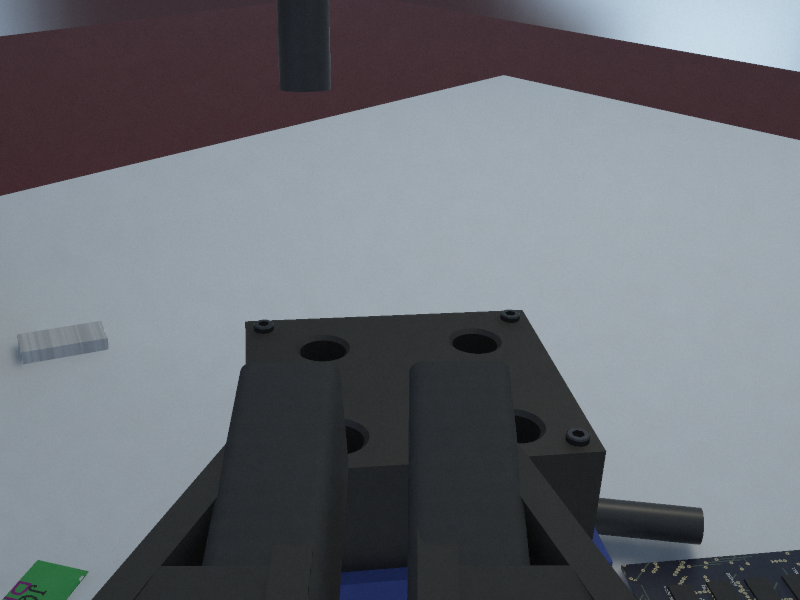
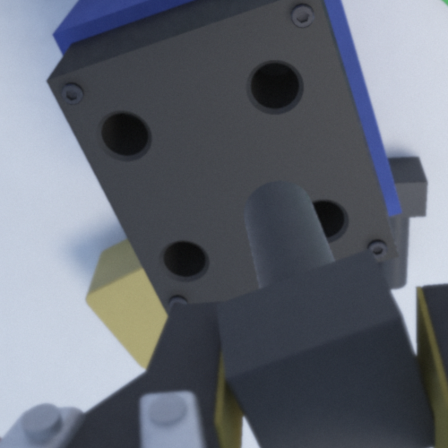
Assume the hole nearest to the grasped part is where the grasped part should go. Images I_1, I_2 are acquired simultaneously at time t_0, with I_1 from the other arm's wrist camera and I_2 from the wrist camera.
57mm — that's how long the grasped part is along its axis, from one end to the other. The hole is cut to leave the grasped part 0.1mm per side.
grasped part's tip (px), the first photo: [305, 89]
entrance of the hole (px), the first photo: [322, 347]
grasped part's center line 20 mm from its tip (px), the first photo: [303, 7]
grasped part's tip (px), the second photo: [278, 212]
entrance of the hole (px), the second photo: [274, 87]
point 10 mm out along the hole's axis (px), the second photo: [274, 102]
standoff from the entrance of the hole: 74.5 mm
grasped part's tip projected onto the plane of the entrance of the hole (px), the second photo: [277, 72]
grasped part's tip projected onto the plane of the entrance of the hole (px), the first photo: [308, 345]

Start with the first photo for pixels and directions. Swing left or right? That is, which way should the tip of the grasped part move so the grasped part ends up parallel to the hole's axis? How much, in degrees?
left, 1°

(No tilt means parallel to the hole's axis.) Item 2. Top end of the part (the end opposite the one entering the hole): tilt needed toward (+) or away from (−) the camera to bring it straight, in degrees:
8°

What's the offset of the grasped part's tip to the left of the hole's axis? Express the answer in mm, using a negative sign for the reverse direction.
4.1

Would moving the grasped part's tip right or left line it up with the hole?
right

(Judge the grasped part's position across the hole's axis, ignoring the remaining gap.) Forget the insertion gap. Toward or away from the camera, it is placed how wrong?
Too far away from the camera

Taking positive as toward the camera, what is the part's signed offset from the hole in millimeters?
-1.7 mm

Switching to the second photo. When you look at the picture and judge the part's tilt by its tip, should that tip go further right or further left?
The tip should go further right.
